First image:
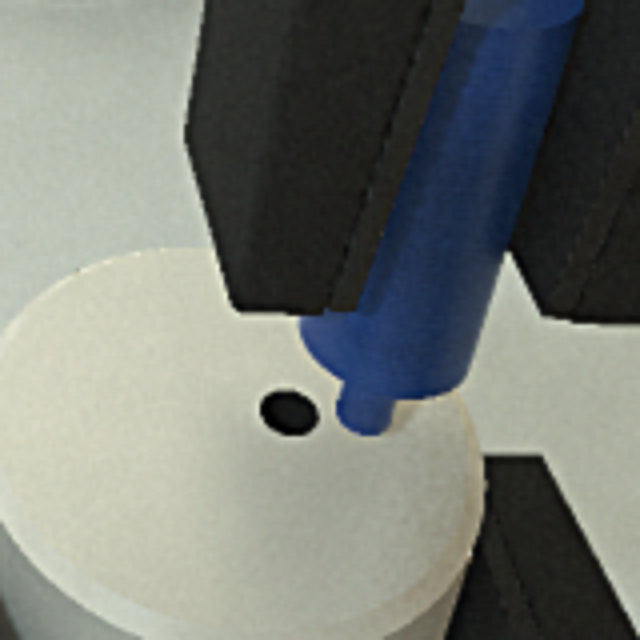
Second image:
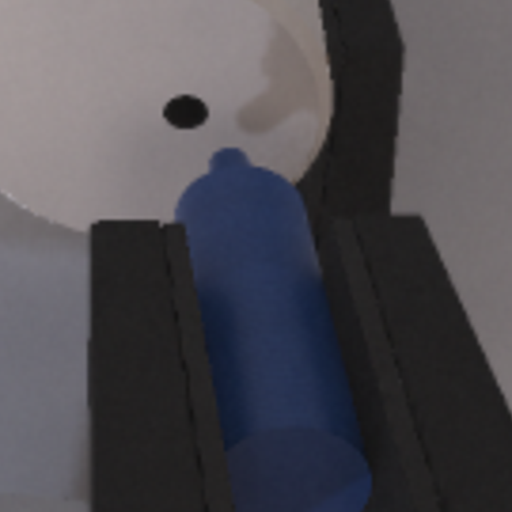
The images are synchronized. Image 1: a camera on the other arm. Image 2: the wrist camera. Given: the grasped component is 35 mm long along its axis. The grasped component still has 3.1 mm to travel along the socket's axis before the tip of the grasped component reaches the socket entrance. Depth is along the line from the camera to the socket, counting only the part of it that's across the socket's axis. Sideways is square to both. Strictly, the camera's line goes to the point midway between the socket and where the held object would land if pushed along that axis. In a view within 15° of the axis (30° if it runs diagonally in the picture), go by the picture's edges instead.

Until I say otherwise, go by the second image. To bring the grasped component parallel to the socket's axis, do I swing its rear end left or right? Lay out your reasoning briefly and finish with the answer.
Tip at (229, 163)
30 mm back along its center line: (279, 426)
If it were straight, that would be at (249, 453)
The difference has a component of 31.1 px right
At about 13.62 px/mm, that's 31.1 / 13.62 = 2.3 mm
Its rear end leans asin(2.3 / 30) = 4° that way, so its tip points left
Final answer: left
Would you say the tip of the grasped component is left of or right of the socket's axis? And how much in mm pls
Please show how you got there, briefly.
Tip at (229, 163), socket at (185, 112)
Gap along the axis ≈ 3.1 mm
Pushed straight in, it lands at (227, 139)
Its miss has a component of 40.1 px right
Scale that way ≈ 10.83 px/mm
Offset = 40.1 / 10.83 = 3.7 mm
Final answer: 3.7 mm right
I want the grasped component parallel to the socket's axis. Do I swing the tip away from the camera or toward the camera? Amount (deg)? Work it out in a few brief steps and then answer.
If it were straight, the grasped component would be seen about 44° from end-on
It's seen about 39° from end-on
Its rear end leans 44 - 39 = 5° toward the camera, so its tip points away from the camera
Final answer: 5° toward
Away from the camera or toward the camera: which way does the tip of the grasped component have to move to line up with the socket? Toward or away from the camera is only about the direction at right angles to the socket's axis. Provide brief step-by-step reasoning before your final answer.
The second image: tip at (229, 163), socket at (185, 112)
The first image: tip at (362, 416), socket at (289, 412)
Let g be the gap along the axis, d the offset away from the second image's camera, and s the offset to the right in the second image
s ≈ 3.7 mm
In the second image it looks 4.6 mm out along the axis: 0.68 g + 0.74 d - 0.01 s = 4.6
In the first image it looks 1.0 mm out along the axis: 0.65 g - 0.68 d + 0.35 s = 1.0
Solving: g = 3.1 mm, d = 3.4 mm
Final answer: toward
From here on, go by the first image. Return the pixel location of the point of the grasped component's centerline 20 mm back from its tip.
(425, 185)
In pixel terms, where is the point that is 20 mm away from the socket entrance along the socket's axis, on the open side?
(330, 210)
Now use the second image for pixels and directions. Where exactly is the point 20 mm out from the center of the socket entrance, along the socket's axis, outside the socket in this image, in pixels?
(192, 283)
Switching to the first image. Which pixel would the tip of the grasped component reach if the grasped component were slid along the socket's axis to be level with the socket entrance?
(355, 445)
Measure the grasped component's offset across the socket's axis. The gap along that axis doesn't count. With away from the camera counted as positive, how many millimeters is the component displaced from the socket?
-1.2 mm
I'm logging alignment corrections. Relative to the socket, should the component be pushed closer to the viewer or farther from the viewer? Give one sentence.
It should be pushed farther from the viewer.
